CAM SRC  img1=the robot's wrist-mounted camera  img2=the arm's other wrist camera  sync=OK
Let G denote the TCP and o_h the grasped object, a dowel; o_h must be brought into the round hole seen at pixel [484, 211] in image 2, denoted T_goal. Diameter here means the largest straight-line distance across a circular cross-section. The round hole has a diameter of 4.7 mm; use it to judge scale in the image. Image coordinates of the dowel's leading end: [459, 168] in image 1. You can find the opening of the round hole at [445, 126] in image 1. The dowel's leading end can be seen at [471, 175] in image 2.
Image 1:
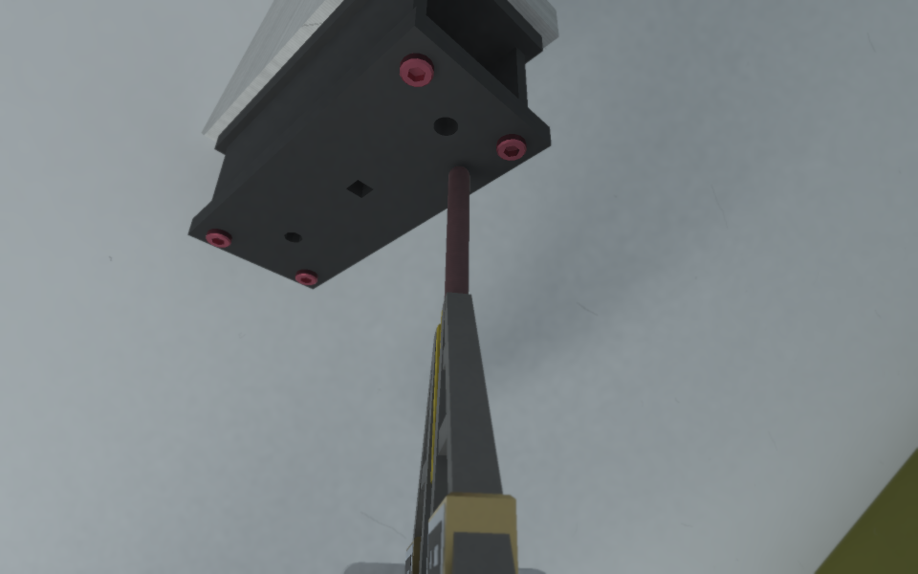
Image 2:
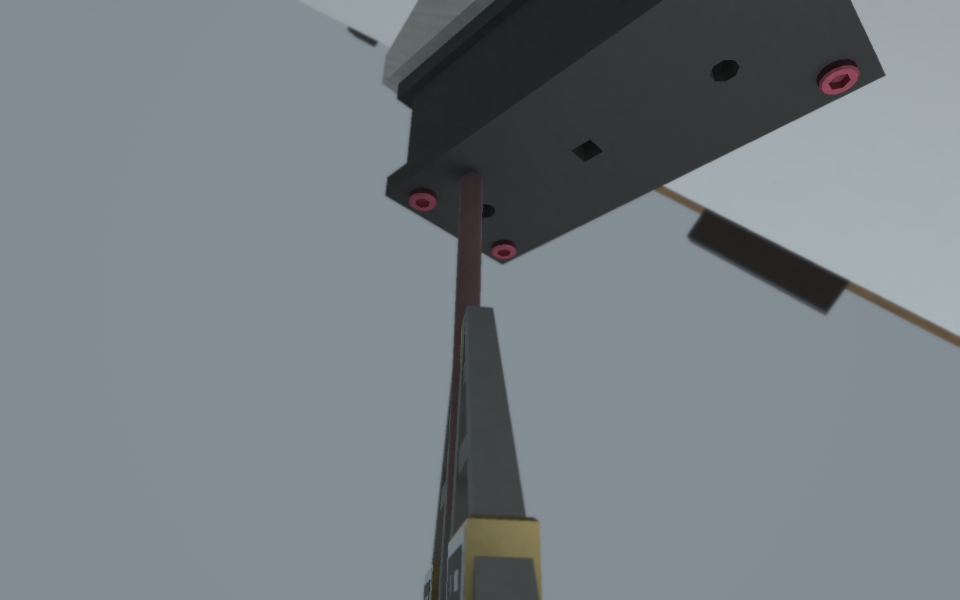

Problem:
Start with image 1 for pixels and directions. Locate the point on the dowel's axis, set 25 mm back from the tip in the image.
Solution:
[457, 274]
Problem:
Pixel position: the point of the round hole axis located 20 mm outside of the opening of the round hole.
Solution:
[442, 212]
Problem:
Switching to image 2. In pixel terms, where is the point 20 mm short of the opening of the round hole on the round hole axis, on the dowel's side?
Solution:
[483, 293]
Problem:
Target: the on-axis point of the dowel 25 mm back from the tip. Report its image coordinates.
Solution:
[468, 285]
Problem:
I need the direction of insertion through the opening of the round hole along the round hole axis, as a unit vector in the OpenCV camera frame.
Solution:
[0.02, -0.87, 0.49]
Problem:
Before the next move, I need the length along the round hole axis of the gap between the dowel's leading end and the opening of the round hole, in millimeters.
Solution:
0 mm
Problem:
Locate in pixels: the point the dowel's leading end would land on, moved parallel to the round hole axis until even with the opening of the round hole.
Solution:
[471, 174]
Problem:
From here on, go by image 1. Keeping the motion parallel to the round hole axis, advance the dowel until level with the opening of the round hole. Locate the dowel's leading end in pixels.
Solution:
[459, 168]
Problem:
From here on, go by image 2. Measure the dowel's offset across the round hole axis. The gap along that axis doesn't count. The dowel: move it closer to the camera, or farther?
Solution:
Farther
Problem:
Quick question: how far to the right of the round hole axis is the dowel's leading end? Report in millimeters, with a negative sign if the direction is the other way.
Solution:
-3
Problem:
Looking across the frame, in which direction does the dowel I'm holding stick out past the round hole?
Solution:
To the left.
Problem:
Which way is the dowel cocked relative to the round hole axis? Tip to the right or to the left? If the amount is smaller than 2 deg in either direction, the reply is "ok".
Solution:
ok
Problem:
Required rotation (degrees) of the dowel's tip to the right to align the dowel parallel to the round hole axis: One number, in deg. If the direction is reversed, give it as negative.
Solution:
0.0
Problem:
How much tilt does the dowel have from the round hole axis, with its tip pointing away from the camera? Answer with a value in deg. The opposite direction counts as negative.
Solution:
+0.6
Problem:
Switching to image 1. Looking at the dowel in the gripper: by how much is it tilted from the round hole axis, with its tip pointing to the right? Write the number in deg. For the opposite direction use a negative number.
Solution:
0.0
